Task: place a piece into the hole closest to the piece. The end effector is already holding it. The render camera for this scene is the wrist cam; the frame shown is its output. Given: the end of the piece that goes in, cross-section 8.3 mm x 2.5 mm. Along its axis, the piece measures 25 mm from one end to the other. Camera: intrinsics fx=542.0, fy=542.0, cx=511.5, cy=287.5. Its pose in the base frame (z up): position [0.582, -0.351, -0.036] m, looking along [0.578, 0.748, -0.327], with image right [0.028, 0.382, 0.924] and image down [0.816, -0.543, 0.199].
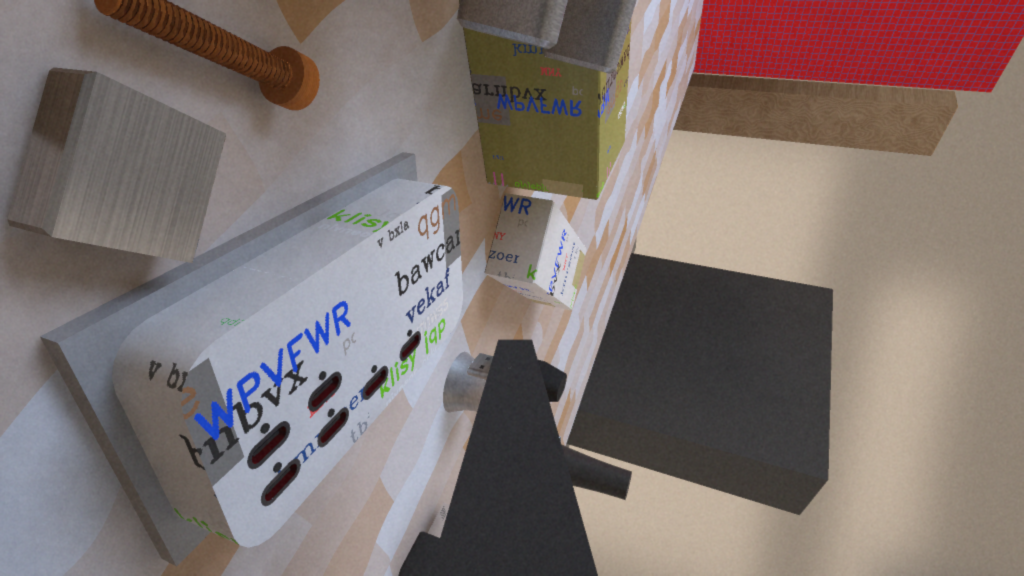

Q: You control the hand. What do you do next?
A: It's lined up and straight, so push it straight in.
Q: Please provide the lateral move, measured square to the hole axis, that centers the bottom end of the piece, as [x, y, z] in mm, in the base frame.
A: [-0.1, 0.1, 0.0]
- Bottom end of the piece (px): (473, 363)
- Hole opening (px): (410, 345)
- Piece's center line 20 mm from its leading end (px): (544, 382)
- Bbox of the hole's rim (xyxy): [401, 334, 419, 357]
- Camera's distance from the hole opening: 15.3 cm
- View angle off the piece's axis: 69.0 degrees
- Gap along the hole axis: 19.4 mm
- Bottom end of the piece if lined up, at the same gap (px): (473, 363)
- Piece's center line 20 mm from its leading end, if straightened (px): (544, 382)
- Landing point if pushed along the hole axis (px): (410, 346)
